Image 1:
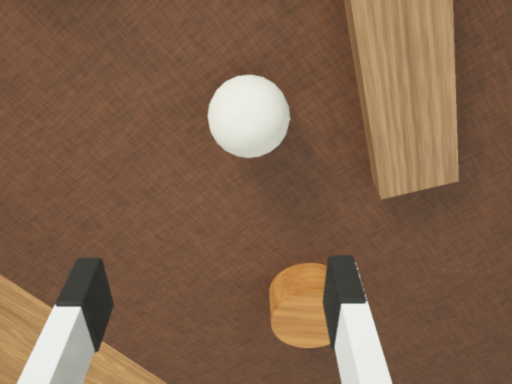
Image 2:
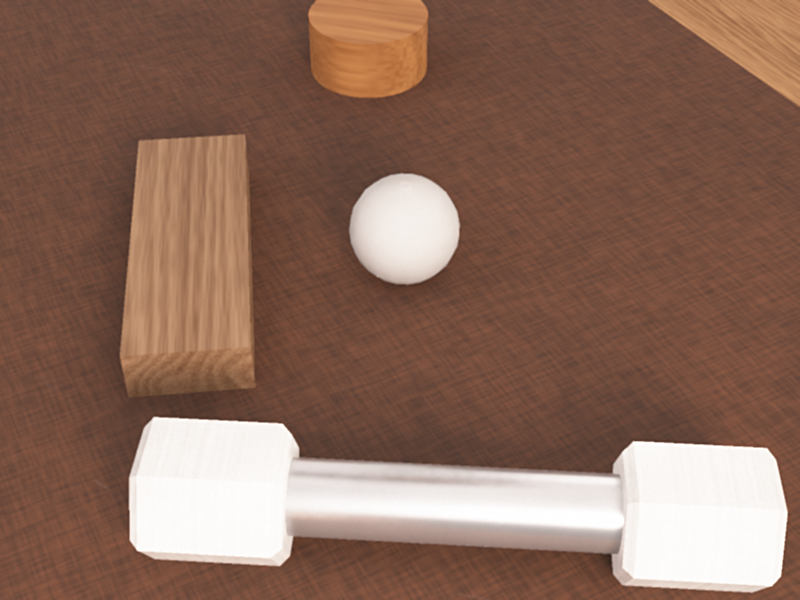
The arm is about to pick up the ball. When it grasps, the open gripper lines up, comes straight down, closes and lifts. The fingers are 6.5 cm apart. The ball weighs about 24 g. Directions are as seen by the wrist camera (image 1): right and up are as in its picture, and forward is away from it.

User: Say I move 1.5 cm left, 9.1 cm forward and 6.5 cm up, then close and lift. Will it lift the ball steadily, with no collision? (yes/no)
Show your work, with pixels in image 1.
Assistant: Open fingertips: (140, 118) and (268, 117)
Their height above the table: 2.6 cm
Way in: a finger hits the ball at (270, 132).
Answer: no

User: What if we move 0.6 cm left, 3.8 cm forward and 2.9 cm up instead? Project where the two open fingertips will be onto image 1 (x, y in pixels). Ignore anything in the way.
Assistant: (126, 187) and (294, 186)
